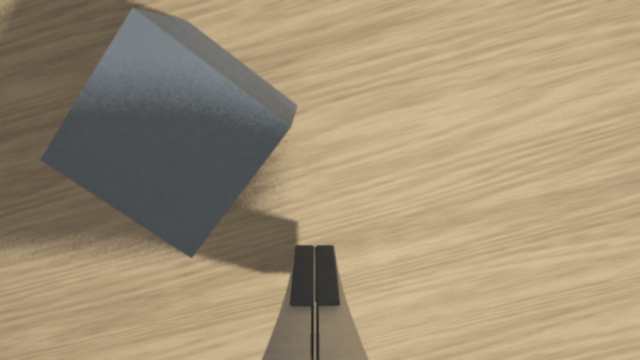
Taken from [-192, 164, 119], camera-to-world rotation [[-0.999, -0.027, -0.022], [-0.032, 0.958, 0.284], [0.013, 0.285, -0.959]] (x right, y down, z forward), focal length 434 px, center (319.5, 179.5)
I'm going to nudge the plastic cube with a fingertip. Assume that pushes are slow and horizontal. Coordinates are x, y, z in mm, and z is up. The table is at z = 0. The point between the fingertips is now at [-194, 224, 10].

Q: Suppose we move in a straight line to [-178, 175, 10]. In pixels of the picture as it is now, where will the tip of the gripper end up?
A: [255, 94]

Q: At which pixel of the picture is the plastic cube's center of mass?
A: [189, 128]

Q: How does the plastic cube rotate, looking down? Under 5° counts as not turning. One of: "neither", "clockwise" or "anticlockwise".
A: anticlockwise
